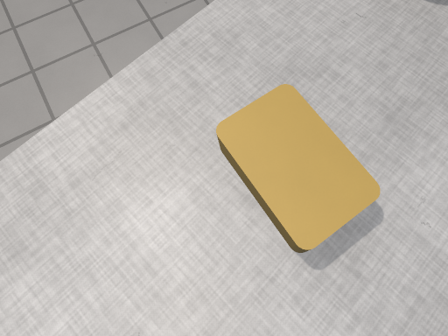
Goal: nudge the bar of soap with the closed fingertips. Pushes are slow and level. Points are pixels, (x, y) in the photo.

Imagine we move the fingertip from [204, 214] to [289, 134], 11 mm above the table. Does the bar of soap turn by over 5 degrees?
Yes.
